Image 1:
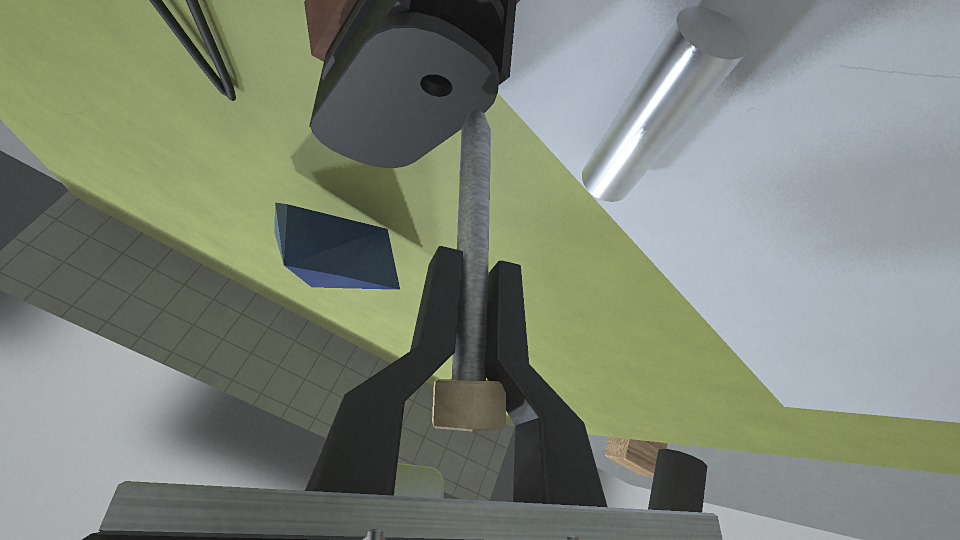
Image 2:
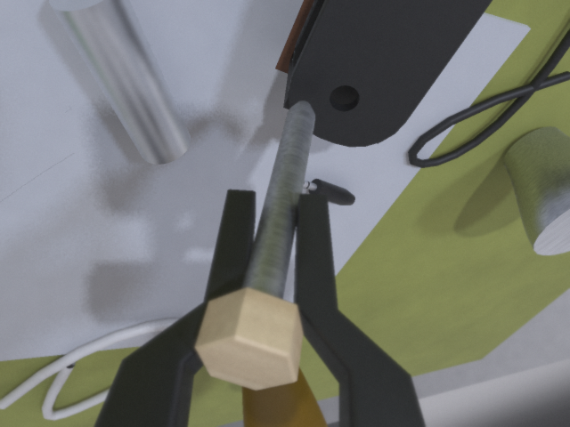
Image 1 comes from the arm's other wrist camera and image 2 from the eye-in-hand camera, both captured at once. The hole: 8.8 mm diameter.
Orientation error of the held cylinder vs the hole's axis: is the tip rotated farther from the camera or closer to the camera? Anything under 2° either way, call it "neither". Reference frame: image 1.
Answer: neither

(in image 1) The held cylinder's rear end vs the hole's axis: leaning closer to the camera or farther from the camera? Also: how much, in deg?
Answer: Farther, 1°

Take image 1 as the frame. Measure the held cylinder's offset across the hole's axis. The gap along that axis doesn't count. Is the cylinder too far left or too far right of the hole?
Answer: right

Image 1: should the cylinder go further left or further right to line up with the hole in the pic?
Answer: further left

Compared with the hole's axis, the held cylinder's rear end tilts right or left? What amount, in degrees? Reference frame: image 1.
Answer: Right, 4°

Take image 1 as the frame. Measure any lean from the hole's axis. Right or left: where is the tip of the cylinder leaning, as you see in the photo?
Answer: left
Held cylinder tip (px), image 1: [476, 115]
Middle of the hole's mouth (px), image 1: [436, 85]
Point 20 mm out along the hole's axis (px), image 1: [426, 151]
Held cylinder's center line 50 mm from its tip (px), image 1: [471, 295]
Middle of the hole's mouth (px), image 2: [344, 98]
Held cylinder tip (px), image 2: [303, 107]
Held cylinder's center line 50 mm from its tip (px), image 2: [275, 234]
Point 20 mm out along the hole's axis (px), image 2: [345, 139]
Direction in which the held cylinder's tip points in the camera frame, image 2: [0.15, -0.70, 0.70]
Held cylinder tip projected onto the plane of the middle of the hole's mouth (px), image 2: [304, 97]
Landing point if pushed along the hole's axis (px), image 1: [478, 97]

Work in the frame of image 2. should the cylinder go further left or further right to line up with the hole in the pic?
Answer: further right
